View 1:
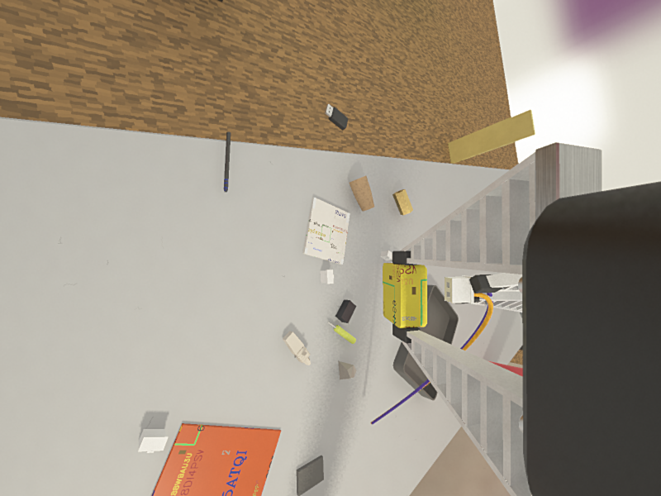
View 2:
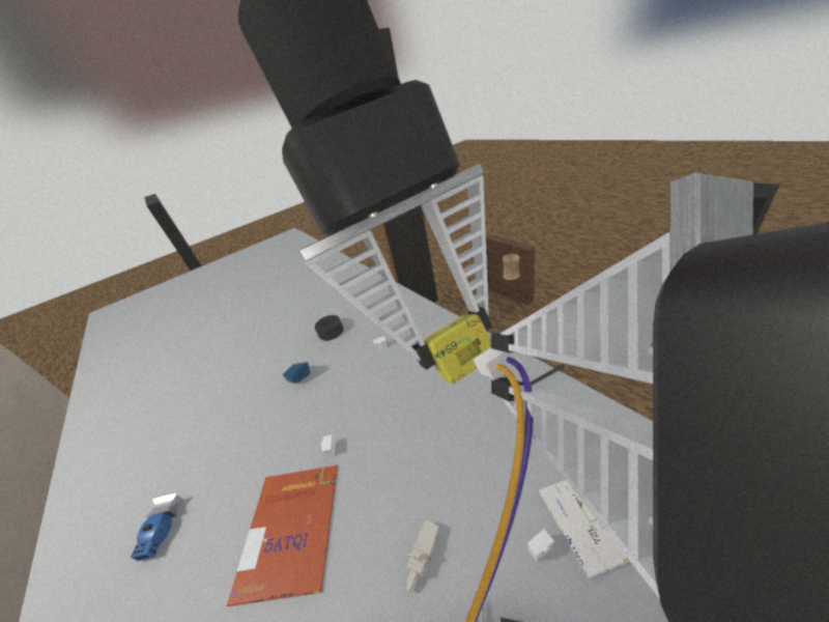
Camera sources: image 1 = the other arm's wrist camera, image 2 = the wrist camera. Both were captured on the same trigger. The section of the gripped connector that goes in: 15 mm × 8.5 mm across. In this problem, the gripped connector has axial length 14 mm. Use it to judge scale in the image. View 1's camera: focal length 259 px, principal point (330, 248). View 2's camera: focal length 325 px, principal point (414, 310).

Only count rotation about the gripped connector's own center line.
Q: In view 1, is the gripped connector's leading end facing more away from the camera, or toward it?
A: toward
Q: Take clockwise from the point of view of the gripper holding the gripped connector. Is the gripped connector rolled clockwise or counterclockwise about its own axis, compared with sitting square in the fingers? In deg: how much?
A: 29 deg counterclockwise
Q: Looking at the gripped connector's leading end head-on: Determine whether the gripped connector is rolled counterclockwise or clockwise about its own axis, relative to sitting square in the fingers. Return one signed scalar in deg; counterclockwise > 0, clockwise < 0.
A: -29
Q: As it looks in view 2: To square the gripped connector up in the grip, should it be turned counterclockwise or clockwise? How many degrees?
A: 29 deg clockwise
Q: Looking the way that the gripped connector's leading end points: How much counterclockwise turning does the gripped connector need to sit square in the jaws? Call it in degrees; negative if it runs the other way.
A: -29
